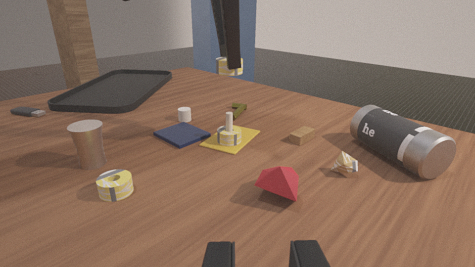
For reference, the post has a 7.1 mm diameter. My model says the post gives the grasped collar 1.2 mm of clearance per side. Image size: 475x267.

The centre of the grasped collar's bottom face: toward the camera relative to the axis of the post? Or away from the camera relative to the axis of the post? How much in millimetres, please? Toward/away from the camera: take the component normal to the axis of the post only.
Can't tell exactly from this view: probably between 7.0 mm toward and 6.0 mm away. I'd look again from closer, or from another side.
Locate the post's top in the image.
[229, 112]
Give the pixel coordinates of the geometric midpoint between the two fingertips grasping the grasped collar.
[230, 64]
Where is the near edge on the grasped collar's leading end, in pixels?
[229, 75]
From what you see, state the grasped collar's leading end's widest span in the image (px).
26 px
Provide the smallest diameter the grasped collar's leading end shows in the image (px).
6 px
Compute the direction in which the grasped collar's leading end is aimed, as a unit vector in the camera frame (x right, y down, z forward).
[-0.01, 0.91, 0.41]
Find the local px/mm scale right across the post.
0.9
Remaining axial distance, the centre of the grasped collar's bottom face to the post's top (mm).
42.6 mm
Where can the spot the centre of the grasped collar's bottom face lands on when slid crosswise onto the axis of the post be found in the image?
[229, 72]
